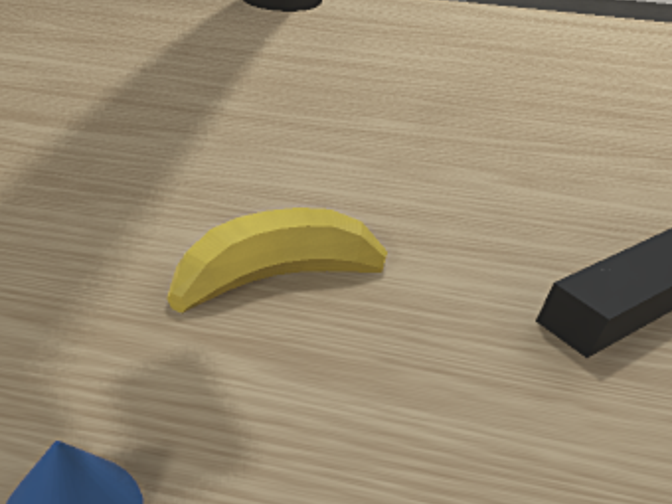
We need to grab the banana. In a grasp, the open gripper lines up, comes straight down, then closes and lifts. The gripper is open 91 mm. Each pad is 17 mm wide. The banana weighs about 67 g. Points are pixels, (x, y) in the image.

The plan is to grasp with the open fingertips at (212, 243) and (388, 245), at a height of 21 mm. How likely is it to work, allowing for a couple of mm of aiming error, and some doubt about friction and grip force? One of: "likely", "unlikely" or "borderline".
unlikely
